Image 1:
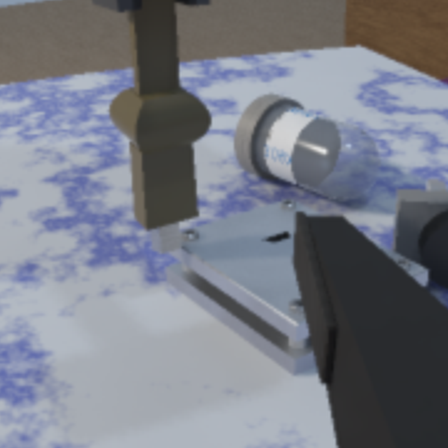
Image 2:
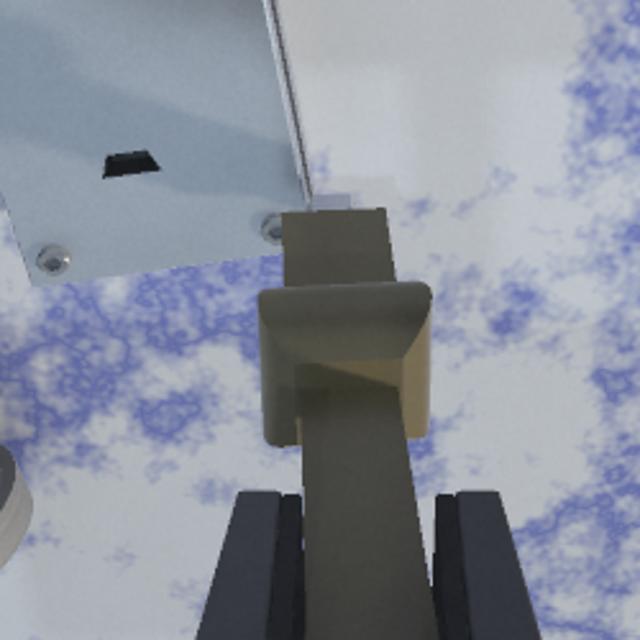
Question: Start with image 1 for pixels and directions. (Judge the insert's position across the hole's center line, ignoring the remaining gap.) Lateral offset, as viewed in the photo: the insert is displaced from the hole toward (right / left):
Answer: Left
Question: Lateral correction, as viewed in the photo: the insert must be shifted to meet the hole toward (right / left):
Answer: Right
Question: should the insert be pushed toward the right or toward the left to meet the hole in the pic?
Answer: toward the right
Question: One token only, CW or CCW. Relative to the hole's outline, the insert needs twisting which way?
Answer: CCW
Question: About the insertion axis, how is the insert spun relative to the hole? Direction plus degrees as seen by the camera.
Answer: CW 8°
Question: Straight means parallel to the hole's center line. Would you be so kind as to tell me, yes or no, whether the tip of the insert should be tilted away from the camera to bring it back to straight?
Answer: No
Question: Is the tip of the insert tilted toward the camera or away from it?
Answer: away
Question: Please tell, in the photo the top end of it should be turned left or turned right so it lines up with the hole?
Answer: right
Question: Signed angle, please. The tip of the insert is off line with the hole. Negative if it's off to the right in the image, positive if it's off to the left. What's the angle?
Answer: -2°
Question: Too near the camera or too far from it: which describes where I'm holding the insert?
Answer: Too near the camera.
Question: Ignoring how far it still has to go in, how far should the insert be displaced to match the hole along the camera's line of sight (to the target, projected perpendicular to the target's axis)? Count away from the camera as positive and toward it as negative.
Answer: +8.1 mm
